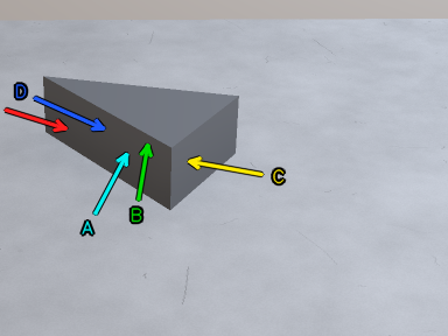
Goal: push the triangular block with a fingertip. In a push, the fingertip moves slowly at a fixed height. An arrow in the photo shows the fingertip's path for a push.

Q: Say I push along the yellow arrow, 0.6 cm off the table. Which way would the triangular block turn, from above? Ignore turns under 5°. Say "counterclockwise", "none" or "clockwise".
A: none
